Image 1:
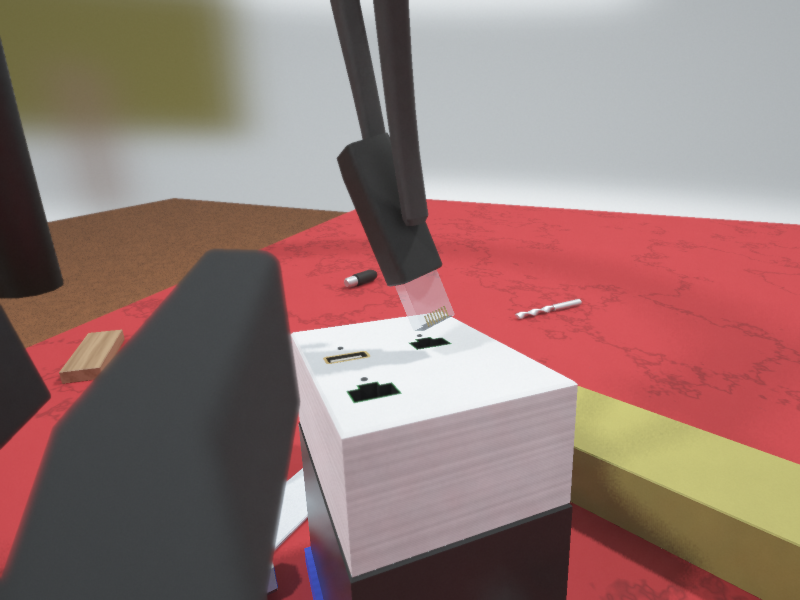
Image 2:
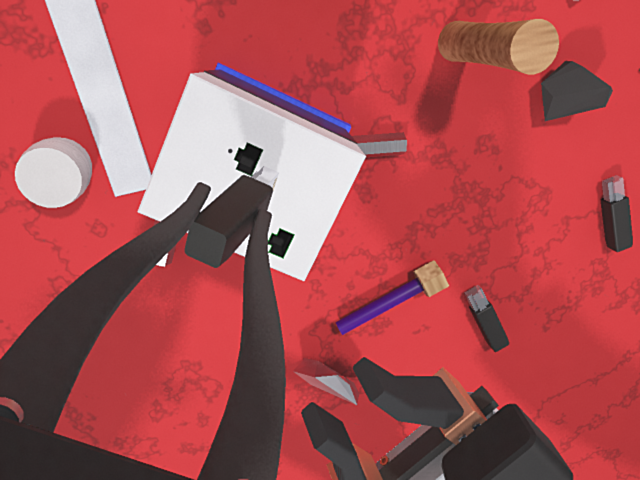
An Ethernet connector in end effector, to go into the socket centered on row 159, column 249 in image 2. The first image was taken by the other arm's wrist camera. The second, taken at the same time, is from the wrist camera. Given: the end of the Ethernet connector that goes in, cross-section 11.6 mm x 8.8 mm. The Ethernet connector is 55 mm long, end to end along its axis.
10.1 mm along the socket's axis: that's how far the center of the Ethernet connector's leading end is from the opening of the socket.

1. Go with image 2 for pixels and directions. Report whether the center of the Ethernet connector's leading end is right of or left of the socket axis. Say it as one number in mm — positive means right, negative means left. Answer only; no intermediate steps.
8
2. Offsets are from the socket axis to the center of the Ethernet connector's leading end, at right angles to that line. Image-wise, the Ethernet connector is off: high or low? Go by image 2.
Low
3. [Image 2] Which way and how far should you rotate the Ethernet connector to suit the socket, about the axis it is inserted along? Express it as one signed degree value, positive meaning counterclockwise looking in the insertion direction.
-6°
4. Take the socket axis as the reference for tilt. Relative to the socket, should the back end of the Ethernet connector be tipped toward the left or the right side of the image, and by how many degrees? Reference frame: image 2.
Toward the right side, 19 degrees
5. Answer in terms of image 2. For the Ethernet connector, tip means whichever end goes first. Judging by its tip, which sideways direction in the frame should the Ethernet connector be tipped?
Left
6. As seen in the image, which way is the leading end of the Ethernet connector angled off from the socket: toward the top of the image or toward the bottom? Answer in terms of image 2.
top
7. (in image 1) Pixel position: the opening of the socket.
(429, 343)
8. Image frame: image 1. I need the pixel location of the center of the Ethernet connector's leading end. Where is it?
(434, 323)
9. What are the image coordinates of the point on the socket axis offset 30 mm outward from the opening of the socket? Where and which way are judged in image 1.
(427, 252)
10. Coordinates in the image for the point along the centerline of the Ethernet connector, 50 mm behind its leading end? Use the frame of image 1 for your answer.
(368, 163)
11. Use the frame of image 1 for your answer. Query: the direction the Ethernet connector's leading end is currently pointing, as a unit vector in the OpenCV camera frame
[0.38, 0.92, 0.12]
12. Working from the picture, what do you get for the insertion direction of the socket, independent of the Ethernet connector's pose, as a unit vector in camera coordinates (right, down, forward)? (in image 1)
[0.04, 0.97, 0.24]
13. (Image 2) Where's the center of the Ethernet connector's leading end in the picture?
(268, 181)
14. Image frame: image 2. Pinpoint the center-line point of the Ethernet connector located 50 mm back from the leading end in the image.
(212, 237)
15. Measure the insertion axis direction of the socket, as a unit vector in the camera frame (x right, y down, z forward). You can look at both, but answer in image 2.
[-0.05, -0.31, 0.95]
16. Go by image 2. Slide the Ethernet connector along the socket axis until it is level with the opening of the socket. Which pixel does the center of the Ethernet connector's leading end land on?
(269, 176)
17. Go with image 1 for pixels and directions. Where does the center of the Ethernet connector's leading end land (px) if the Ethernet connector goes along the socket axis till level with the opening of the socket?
(434, 355)
